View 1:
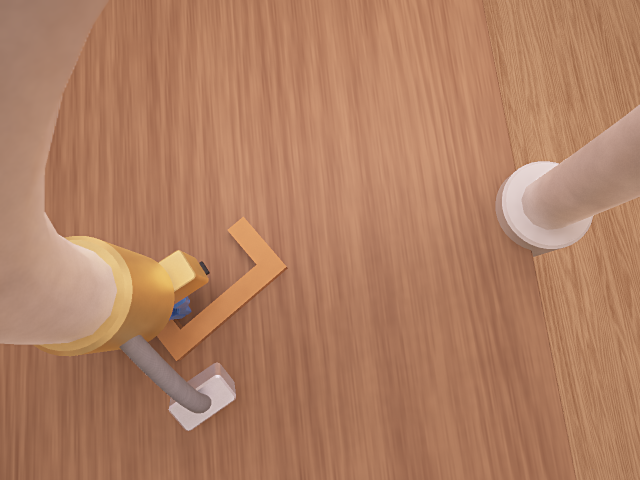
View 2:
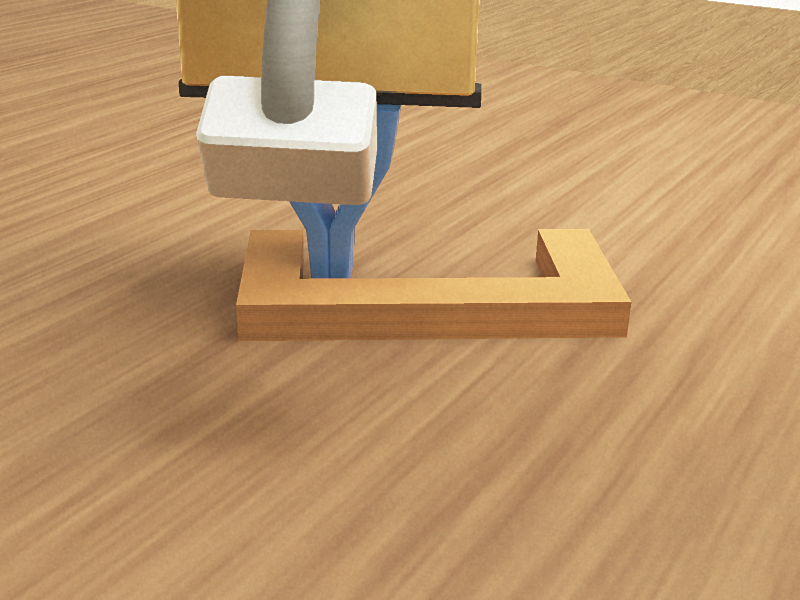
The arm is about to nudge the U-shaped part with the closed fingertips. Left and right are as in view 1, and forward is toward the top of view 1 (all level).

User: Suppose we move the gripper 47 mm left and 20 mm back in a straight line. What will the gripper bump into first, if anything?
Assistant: The U-shaped part
